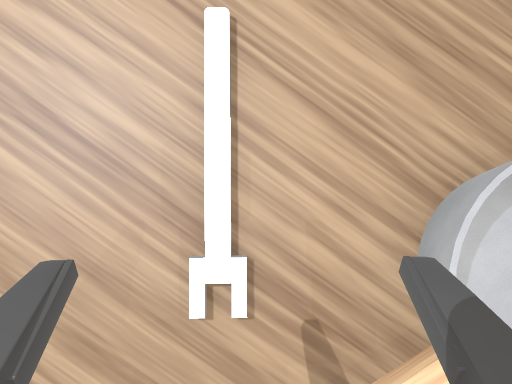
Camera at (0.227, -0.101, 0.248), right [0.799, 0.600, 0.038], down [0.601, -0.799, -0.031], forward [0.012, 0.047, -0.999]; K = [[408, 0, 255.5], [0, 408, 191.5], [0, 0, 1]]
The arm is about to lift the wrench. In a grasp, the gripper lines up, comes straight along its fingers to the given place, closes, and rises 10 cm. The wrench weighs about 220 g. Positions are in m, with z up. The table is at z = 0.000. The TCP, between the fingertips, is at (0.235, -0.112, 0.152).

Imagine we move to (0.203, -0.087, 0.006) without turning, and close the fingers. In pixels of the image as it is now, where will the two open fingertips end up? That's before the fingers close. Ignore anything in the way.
(159, 162) and (285, 162)

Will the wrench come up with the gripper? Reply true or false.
true

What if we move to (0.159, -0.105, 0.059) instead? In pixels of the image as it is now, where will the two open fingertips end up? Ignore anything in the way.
(35, 124) and (200, 124)

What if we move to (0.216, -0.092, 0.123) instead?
(106, 160) and (353, 160)

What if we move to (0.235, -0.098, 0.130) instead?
(137, 216) and (397, 214)

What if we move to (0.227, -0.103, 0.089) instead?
(140, 209) and (333, 208)

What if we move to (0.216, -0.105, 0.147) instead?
(40, 193) and (347, 191)

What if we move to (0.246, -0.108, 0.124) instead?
(152, 265) and (399, 262)

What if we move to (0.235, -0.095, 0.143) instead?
(131, 208) and (422, 207)
